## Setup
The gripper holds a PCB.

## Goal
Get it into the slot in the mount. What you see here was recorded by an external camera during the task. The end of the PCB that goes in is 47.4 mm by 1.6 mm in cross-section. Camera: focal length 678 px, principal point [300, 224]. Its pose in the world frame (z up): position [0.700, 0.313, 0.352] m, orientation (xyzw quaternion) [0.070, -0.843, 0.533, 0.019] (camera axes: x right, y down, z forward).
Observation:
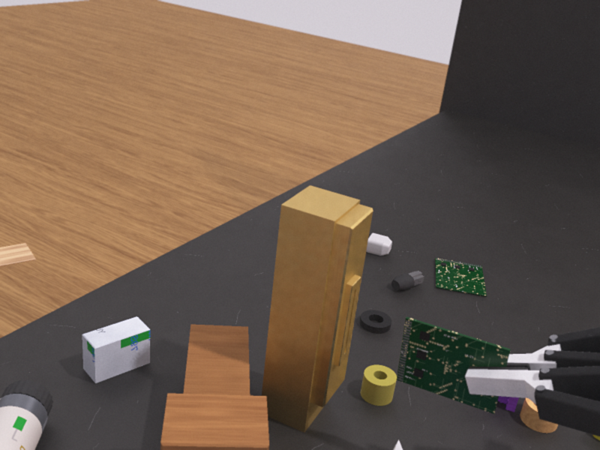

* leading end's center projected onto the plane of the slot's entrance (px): [346, 328]

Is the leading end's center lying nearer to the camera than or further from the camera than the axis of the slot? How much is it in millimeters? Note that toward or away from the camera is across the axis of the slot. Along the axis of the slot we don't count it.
Can't tell exactly from this view: somewhere between 7.0 mm nearer and 3.0 mm further. I'd look again from closer, or from another side.
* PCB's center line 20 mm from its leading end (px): [433, 359]
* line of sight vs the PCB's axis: 80°

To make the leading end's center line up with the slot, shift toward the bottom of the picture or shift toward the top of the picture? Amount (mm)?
4.4 mm up

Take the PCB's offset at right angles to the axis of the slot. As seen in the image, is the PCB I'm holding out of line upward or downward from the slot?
downward
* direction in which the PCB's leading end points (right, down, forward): [-0.90, -0.25, 0.36]

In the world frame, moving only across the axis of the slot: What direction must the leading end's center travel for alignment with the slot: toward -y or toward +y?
-y
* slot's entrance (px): [350, 322]

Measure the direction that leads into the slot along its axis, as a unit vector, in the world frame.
[0.93, -0.36, 0.00]

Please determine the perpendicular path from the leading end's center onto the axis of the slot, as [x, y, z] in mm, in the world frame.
[-1.5, -4.0, 2.5]

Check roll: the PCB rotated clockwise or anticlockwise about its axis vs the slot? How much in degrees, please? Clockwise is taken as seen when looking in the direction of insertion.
5° anticlockwise
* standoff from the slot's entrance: 35.7 mm
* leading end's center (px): [401, 349]
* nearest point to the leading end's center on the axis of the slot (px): [404, 342]
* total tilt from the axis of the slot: 2°
